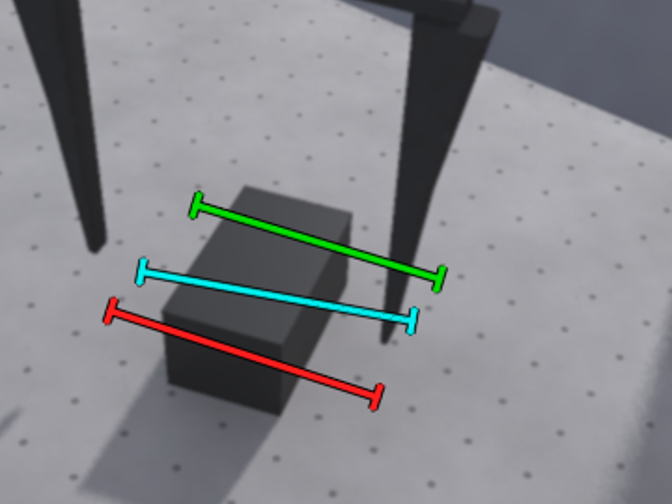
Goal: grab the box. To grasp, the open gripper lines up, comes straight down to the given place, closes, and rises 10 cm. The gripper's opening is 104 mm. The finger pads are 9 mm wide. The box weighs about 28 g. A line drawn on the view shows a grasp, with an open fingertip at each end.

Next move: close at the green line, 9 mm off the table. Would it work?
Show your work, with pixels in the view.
Open fingertips: [195, 205] and [439, 279]
Way in: clear.
Between the pads: nothing. They close 4 mm to the side of it.
Answer: No
